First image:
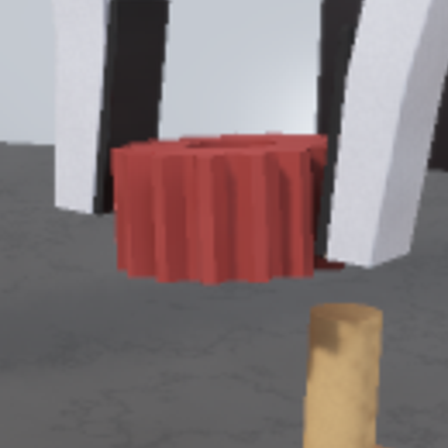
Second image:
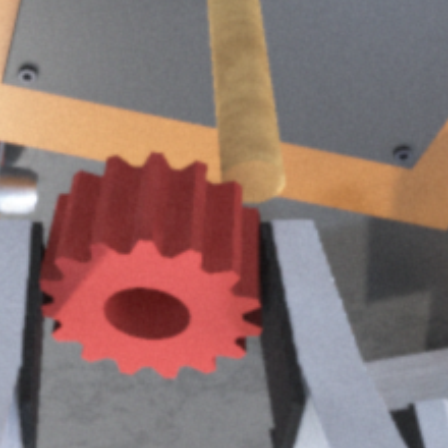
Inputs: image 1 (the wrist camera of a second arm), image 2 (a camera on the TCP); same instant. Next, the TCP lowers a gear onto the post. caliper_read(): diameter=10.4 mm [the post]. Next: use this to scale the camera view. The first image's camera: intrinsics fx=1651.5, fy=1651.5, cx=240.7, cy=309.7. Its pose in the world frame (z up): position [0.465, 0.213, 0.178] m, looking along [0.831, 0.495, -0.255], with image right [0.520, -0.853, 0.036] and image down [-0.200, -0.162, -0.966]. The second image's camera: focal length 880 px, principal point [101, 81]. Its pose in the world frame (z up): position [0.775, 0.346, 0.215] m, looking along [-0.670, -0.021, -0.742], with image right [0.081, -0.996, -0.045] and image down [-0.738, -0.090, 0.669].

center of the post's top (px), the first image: [346, 312]
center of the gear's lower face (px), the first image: [235, 263]
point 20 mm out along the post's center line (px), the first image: [353, 173]
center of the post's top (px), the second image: [253, 182]
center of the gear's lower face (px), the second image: [157, 225]
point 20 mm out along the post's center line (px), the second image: [264, 284]
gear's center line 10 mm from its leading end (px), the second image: [151, 275]
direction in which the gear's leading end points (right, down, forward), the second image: [0.14, -0.64, 0.75]
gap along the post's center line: 5.9 mm
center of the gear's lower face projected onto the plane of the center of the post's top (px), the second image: [157, 198]
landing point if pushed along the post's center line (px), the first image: [234, 303]

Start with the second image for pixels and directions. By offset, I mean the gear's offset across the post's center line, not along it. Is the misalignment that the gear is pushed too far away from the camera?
Yes

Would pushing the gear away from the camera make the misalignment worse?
Yes

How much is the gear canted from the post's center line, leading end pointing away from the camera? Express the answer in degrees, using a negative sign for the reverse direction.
2

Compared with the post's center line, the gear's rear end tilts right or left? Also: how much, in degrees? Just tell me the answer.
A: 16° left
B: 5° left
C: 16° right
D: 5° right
B

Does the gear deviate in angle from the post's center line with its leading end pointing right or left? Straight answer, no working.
right

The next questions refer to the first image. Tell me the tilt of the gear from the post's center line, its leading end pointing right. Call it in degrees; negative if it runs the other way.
4

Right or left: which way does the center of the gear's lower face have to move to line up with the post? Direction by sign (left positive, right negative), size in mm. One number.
-16.1

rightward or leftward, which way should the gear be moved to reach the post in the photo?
rightward

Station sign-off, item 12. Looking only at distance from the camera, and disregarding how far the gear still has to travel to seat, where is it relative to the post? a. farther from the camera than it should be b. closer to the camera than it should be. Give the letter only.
a
